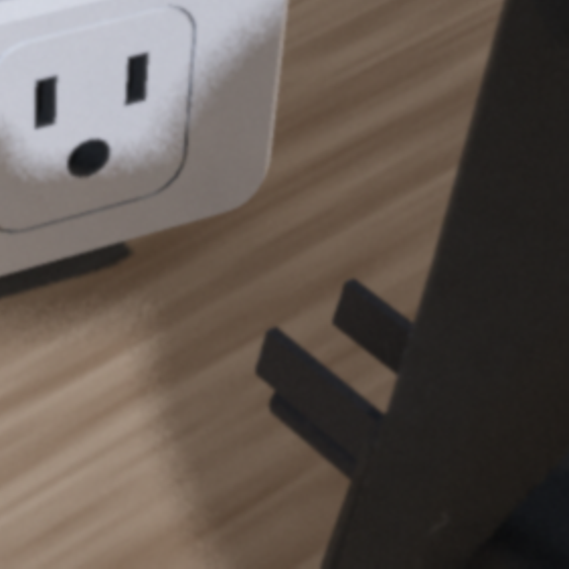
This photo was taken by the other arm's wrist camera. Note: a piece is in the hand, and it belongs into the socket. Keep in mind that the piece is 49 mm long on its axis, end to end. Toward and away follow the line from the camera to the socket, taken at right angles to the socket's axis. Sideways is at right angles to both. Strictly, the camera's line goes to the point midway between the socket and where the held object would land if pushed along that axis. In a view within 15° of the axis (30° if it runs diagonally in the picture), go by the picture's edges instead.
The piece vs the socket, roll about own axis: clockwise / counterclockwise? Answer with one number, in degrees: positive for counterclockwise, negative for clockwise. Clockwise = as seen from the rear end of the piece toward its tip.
-5
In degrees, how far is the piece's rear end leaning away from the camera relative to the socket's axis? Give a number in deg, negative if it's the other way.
14
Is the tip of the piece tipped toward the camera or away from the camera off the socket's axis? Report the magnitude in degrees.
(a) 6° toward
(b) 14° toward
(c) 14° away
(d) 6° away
b
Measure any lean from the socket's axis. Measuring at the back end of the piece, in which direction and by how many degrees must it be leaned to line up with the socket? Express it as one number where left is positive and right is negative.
+13°
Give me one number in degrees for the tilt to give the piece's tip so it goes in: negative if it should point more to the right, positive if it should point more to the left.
-13°
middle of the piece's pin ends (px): [292, 356]
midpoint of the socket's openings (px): [90, 122]
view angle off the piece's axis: 70°
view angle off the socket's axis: 46°
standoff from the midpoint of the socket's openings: 46.1 mm
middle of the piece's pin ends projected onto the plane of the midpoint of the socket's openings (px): [104, 112]
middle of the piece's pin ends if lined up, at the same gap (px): [275, 367]
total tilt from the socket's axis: 19°
